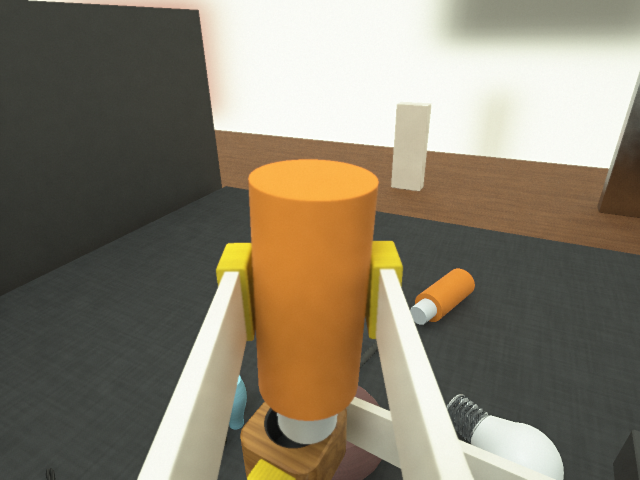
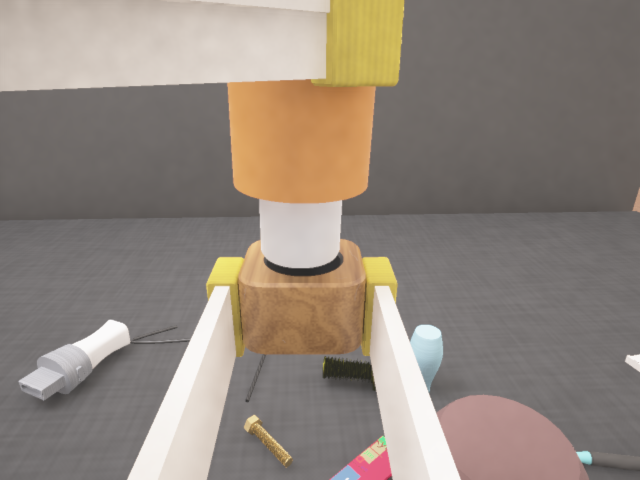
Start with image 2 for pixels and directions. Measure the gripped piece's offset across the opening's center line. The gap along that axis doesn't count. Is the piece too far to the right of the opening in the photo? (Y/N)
N

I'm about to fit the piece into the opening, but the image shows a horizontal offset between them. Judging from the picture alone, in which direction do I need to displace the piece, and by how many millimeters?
Right, 1.0 mm.

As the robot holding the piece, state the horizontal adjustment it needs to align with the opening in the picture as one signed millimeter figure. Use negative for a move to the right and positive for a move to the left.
-1.0 mm

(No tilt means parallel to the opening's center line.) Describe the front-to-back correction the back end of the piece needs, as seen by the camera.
Leaning away from the camera

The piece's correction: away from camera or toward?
Away from the camera.

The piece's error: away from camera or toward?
Toward the camera.

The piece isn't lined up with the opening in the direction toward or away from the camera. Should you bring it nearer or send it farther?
Farther
